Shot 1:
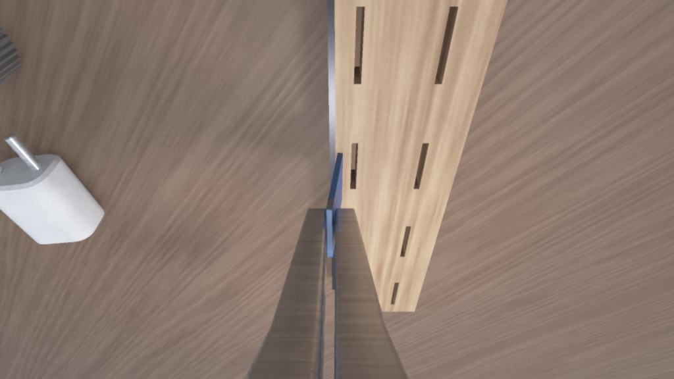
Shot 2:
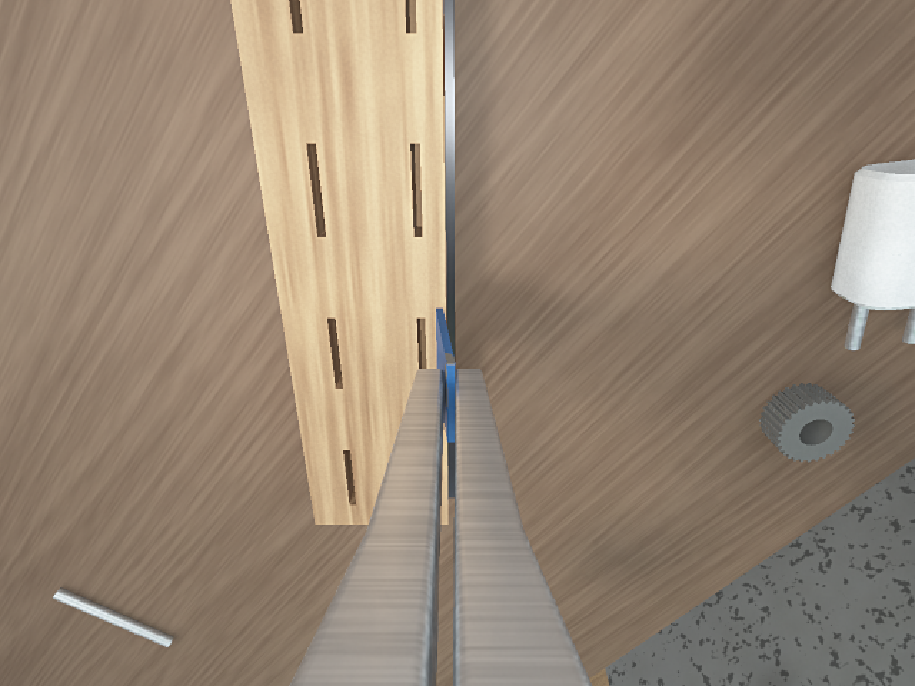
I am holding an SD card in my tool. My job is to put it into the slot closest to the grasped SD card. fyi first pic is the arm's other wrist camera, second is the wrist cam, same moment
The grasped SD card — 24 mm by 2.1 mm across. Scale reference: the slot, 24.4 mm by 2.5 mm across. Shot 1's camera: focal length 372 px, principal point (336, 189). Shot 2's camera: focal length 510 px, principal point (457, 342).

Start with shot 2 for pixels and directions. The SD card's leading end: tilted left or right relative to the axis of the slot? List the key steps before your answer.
Leading end at (439, 343)
30 mm back along its center line: (450, 400)
If it were straight, that would be at (436, 395)
The difference has a component of 14.9 px right
At about 3.96 px/mm, that's 14.9 / 3.96 = 3.8 mm
Its back end leans asin(3.8 / 30) = 7° that way, so its leading end points left
So: left
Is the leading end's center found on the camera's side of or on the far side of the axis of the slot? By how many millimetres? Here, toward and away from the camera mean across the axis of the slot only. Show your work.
Shot 2: leading end at (439, 343), slot at (422, 354)
Shot 1: leading end at (340, 176), slot at (353, 167)
Let g be the gap along the axis, d the offset away from shot 2's camera, and s the offset to the right in shot 2
s ≈ 5.0 mm
In shot 2 it looks -3.9 mm out along the axis: 0.46 g + 0.89 d - 0.03 s = -3.9
In shot 1 it looks 3.4 mm out along the axis: 0.65 g - 0.74 d - 0.14 s = 3.4
Solving: g = 1.0 mm, d = -4.7 mm
So: camera's side, 4.7 mm
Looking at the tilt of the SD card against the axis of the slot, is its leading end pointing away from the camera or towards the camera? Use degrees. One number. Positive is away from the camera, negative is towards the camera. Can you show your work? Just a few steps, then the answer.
Leading end at (439, 343)
30 mm back along its center line: (450, 400)
If it were straight, that would be at (436, 395)
The difference has a component of 4.4 px away from the camera
At about 3.39 px/mm, that's 4.4 / 3.39 = 1.3 mm
Its back end leans asin(1.3 / 30) = 2° that way, so its leading end points towards the camera
So: -2
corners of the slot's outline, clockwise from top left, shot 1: (351, 143), (358, 143), (355, 189), (350, 189)
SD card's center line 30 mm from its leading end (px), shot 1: (330, 230)
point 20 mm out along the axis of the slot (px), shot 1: (355, 203)
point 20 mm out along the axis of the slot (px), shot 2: (417, 387)
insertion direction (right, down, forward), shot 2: [0.00, -0.43, 0.90]
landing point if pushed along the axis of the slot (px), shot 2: (439, 342)
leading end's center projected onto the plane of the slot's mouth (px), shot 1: (340, 175)
